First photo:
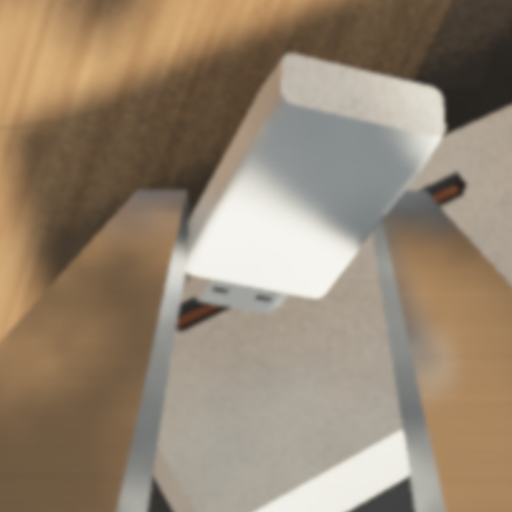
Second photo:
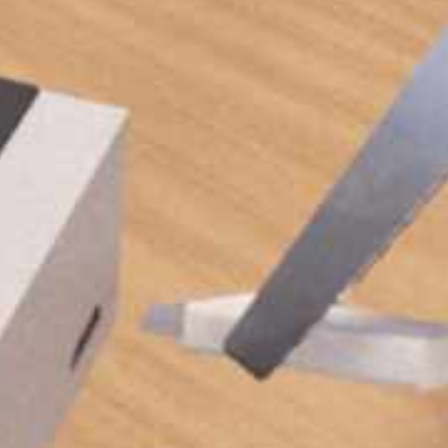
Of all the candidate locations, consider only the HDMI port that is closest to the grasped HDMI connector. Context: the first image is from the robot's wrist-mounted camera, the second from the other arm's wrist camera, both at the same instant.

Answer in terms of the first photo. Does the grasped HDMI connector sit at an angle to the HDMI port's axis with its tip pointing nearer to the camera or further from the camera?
further

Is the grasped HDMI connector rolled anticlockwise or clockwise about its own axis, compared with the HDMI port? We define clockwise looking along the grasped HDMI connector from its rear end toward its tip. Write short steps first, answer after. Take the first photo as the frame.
Across its tip, its midline runs from (185, 284) to (280, 302)
Matched to the HDMI port, that would run from (190, 309) to (274, 279)
So it's rolled about 31° clockwise
=> clockwise

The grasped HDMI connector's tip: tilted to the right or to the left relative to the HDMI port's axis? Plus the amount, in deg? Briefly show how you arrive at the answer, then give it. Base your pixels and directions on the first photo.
Tip at (233, 293)
30 mm back along its center line: (307, 181)
If it were straight, that would be at (223, 145)
The difference has a component of 79.6 px to the right
At about 8.16 px/mm, that's 79.6 / 8.16 = 9.8 mm
Its rear end leans asin(9.8 / 30) = 19° that way, so its tip points to the left
=> left, 19°

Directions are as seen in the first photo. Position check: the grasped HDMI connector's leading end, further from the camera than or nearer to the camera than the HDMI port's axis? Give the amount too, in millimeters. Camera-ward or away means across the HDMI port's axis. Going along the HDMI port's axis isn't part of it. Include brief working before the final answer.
The first photo: tip at (233, 293), HDMI port at (204, 306)
The second photo: tip at (166, 313), HDMI port at (86, 335)
Let g be the gap along the axis, d the offset away from the first photo's camera, and s the offset to the right in the first photo
s ≈ 4.3 mm
In the first photo it looks 1.3 mm out along the axis: 0.6 g + 0.8 d - 0.02 s = 1.3
In the second photo it looks 11.3 mm out along the axis: 0.98 g + 0.07 d - 0.21 s = 11.3
Solving: g = 13.0 mm, d = -8.0 mm
=> nearer, 8.0 mm

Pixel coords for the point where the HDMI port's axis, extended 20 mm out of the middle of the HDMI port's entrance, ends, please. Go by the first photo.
(196, 220)

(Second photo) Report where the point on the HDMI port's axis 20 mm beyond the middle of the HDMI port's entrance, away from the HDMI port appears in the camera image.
(206, 365)

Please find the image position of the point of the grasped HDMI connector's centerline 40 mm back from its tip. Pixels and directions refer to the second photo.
(397, 351)

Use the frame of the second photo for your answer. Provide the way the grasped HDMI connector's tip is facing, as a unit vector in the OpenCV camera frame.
[-0.84, -0.09, 0.54]

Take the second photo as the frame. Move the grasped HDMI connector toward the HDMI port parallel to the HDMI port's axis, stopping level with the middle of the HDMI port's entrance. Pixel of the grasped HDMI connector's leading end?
(87, 293)

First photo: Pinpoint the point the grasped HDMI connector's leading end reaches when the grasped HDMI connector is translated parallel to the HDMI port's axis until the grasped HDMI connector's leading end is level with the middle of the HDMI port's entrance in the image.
(236, 348)

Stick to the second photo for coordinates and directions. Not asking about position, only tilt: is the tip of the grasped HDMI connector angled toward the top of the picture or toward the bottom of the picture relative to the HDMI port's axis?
down

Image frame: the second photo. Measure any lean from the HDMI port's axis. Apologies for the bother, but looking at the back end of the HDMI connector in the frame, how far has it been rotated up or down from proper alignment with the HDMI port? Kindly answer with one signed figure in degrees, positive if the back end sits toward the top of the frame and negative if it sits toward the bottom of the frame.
+4°
